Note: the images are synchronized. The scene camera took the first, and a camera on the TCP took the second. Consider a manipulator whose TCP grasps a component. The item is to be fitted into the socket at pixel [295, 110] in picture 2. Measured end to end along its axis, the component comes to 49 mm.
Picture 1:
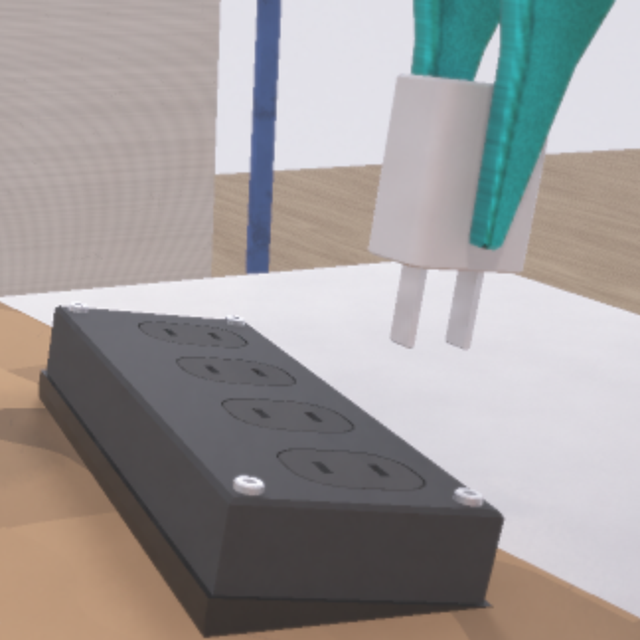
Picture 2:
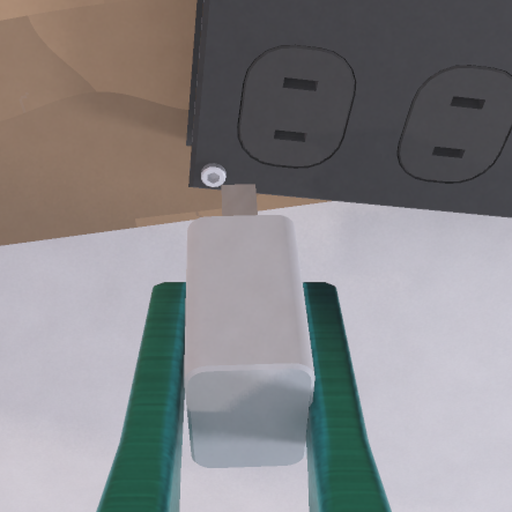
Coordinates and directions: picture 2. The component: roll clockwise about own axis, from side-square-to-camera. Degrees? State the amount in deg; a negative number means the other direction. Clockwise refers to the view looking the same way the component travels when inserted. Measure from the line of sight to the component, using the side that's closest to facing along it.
2
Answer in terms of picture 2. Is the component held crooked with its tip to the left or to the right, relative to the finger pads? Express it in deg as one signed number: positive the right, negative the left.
-2
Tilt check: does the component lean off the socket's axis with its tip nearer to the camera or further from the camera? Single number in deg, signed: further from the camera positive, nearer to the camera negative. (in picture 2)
1
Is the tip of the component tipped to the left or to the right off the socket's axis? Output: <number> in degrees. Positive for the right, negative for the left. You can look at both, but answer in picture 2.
-2
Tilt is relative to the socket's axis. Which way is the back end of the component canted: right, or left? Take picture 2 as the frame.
It's canted right.
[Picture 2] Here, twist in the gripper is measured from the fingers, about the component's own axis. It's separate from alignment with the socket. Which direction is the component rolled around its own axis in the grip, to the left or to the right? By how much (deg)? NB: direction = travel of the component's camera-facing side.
0 deg
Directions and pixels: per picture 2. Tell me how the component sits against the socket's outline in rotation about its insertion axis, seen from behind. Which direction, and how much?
Counterclockwise, 7 degrees
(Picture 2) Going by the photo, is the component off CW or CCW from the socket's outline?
It's off 7° CCW.
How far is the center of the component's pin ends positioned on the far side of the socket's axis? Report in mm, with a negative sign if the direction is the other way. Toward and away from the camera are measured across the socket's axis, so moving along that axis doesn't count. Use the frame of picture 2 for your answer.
3.0
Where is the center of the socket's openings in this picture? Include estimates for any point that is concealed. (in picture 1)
(350, 469)
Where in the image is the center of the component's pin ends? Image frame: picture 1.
(429, 345)
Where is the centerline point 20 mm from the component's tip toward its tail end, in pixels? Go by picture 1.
(448, 241)
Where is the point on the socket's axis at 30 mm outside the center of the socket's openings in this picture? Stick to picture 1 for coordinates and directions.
(380, 326)
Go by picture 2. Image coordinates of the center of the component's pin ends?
(238, 213)
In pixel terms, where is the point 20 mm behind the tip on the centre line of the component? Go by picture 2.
(242, 286)
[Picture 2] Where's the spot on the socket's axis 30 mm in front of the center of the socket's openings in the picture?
(303, 199)
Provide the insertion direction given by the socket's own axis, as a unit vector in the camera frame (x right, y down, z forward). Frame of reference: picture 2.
[-0.01, -0.75, 0.66]
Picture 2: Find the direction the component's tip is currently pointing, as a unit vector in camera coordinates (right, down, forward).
[-0.04, -0.73, 0.68]
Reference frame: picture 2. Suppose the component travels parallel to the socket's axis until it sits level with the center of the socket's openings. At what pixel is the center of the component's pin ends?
(238, 126)
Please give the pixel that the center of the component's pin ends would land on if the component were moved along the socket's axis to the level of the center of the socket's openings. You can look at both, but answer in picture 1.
(398, 490)
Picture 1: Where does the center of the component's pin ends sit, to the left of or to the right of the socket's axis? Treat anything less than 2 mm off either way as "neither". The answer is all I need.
Right
